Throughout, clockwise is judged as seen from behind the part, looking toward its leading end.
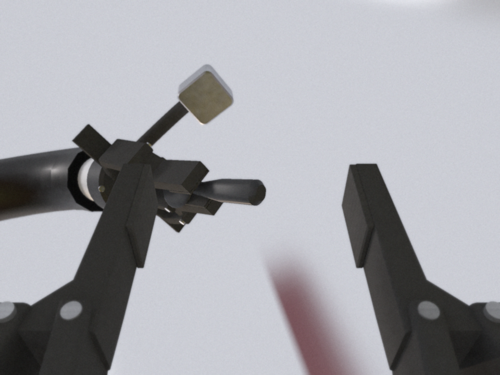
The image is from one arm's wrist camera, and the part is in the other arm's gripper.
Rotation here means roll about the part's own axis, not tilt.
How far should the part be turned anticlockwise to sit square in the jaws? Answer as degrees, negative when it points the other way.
32

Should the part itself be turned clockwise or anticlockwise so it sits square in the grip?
Anticlockwise
